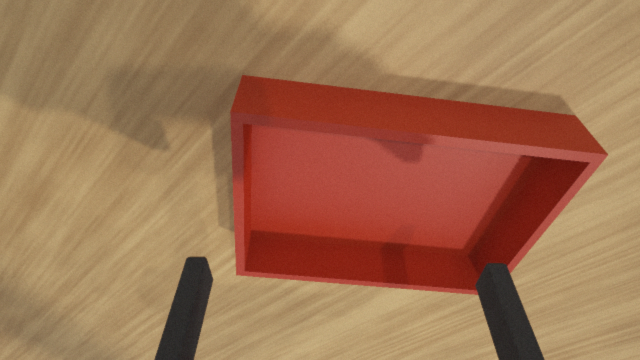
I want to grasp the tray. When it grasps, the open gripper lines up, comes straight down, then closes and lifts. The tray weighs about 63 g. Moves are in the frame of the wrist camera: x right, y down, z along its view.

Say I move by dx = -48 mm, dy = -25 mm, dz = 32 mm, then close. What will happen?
It's held firmly, and lifts cleanly.

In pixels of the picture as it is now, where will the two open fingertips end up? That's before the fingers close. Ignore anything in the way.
[121, 192] and [337, 197]

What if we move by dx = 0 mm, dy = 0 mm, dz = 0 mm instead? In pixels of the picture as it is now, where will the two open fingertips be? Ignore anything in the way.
[209, 266] and [478, 272]

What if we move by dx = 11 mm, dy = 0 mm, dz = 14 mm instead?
[249, 258] and [492, 263]
